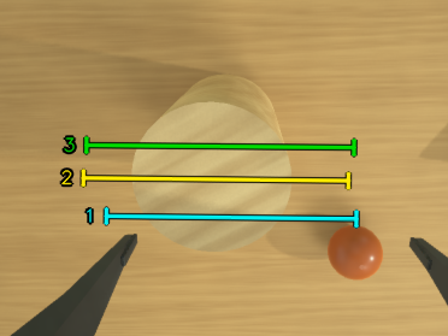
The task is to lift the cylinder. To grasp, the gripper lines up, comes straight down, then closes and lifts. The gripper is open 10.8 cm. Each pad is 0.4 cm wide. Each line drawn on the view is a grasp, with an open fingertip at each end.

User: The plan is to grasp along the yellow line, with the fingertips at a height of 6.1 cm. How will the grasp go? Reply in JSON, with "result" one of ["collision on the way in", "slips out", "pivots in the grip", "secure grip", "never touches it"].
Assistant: {"result": "secure grip"}
